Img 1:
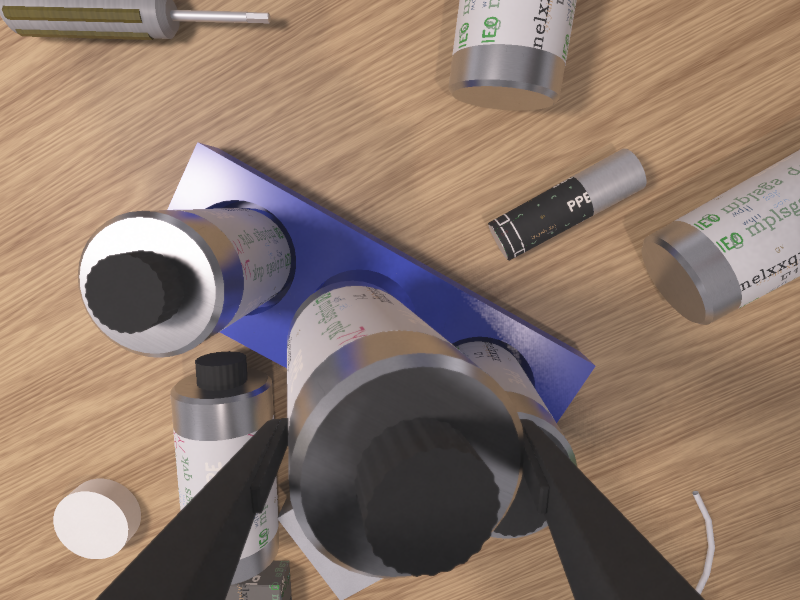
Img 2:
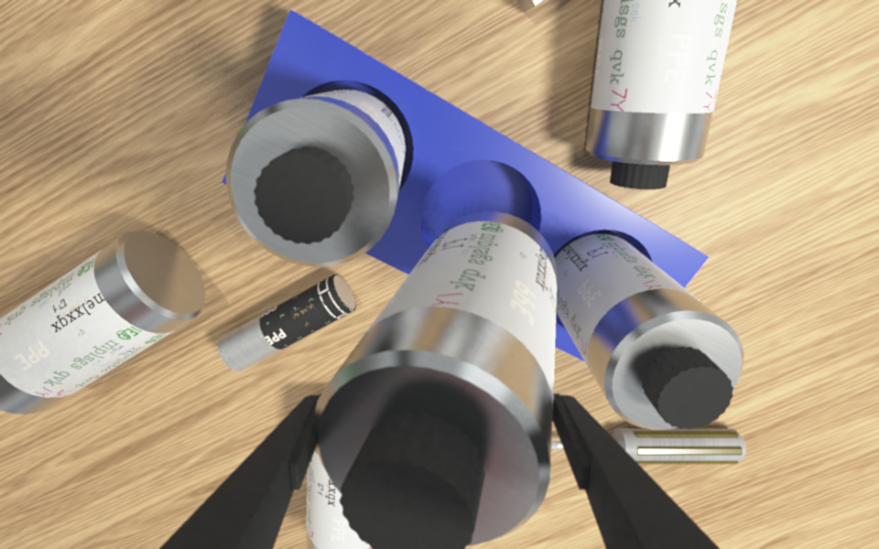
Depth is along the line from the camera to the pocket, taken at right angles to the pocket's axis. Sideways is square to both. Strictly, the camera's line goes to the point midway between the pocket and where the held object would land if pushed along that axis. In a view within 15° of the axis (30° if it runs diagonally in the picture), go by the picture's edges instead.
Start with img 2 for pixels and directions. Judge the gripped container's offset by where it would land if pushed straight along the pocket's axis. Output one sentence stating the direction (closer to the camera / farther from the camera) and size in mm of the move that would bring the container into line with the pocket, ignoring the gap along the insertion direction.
Move it 5.1 mm closer to the camera.

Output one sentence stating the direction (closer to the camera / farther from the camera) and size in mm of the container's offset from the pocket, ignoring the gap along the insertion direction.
The container is 5.1 mm farther from the camera.

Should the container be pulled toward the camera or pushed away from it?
pulled

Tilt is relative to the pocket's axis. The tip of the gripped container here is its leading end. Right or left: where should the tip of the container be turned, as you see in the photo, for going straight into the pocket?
left

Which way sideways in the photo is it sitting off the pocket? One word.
left
